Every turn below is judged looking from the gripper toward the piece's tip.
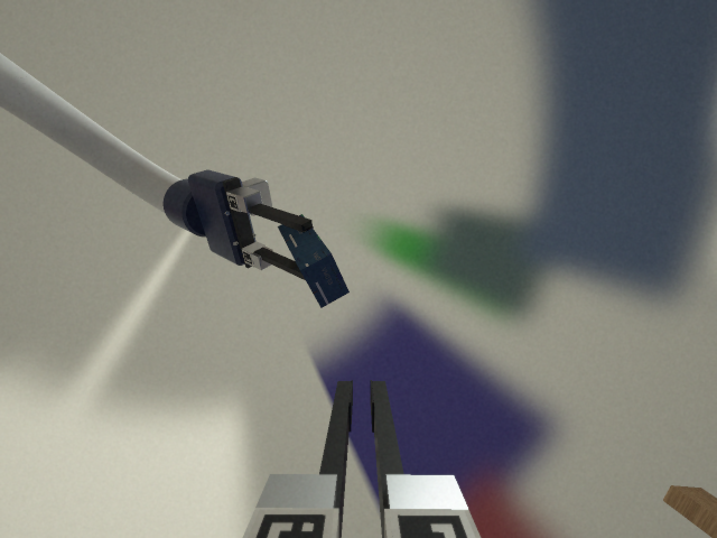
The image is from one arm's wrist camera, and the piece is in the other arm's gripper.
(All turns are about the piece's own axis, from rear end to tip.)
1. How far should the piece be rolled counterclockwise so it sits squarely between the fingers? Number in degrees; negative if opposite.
16.2
